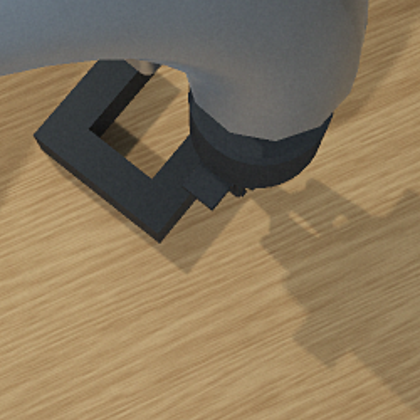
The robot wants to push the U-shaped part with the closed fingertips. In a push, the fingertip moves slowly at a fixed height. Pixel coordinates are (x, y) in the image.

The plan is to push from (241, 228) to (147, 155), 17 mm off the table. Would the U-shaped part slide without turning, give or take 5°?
Yes

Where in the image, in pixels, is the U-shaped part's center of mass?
(134, 146)

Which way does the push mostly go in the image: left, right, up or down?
left
